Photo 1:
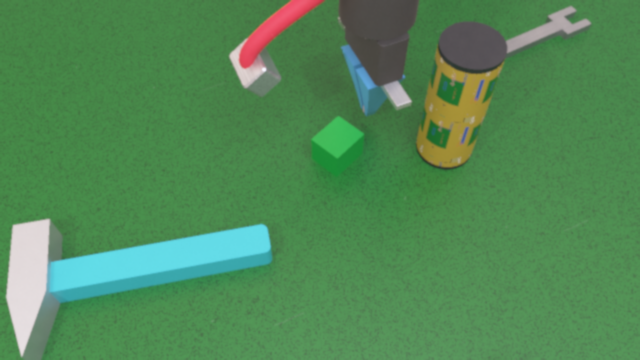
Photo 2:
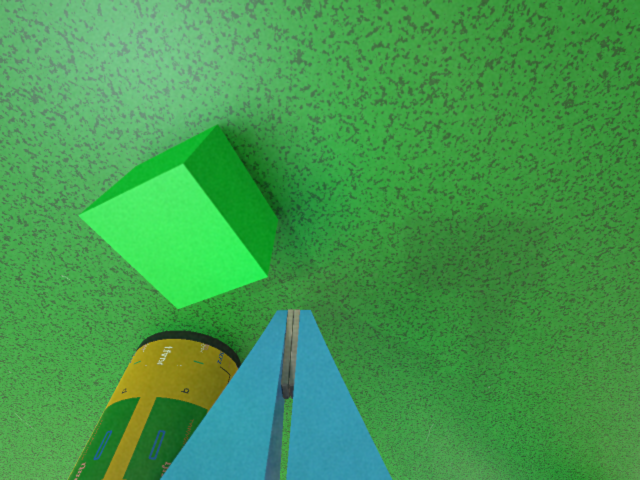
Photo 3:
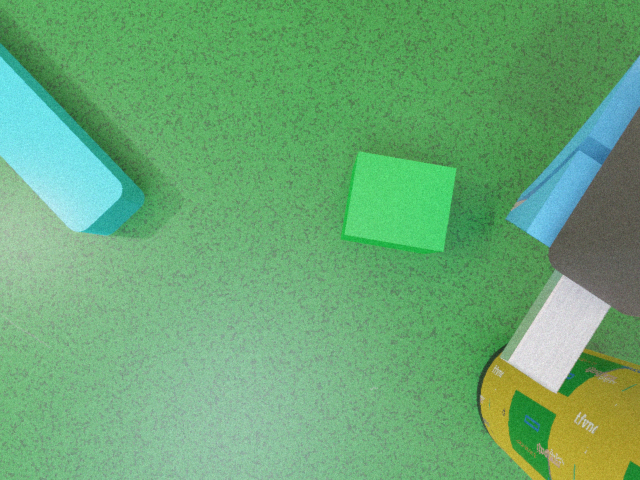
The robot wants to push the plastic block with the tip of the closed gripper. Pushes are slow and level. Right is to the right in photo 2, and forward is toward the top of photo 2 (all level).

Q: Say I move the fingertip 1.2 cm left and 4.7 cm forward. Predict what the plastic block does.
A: It slides, and turns counterclockwise by about 30° (seen from above).

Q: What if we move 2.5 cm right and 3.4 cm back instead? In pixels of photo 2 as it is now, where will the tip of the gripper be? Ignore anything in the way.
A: (353, 366)

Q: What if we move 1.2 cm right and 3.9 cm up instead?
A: (329, 422)
